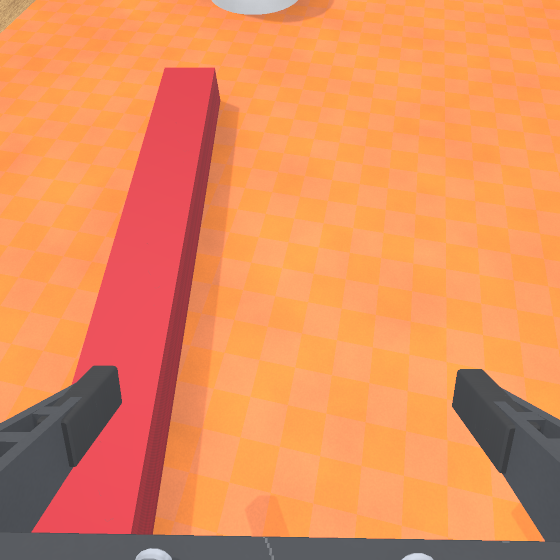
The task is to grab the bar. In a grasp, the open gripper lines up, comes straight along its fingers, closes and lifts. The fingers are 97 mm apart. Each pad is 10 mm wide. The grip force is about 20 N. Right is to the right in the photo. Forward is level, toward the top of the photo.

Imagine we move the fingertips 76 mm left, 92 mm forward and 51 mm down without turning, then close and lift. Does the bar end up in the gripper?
Yes
